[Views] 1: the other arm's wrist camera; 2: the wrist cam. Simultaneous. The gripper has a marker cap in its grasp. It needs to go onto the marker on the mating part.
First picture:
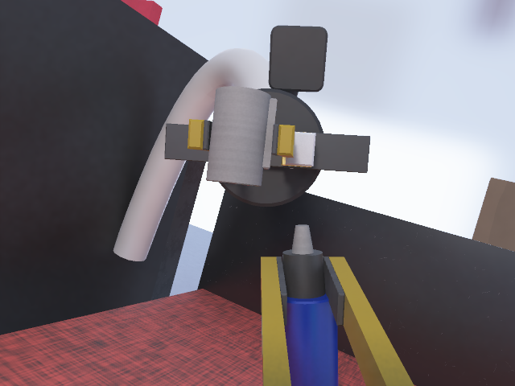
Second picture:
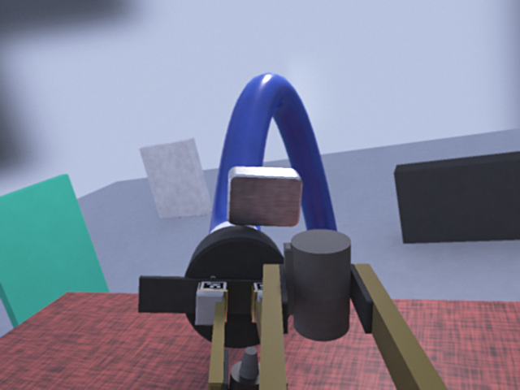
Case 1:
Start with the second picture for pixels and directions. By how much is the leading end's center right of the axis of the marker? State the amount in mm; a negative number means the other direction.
23.4

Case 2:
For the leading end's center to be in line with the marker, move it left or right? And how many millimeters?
left, 23.4 mm
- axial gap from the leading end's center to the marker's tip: 14.5 mm

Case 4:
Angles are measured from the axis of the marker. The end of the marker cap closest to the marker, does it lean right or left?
It leans right.
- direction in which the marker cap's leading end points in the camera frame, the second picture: [0.05, 0.95, 0.30]
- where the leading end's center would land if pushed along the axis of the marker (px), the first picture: x=234, y=225
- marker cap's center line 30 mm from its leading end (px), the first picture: x=243, y=97
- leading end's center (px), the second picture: x=321, y=324
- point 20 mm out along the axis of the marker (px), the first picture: x=300, y=166
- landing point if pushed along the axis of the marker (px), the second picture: x=316, y=360
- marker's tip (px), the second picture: x=251, y=350
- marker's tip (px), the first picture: x=302, y=225
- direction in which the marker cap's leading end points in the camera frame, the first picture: [-0.11, 0.99, 0.00]
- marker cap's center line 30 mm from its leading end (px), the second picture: x=320, y=244
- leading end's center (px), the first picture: x=233, y=183
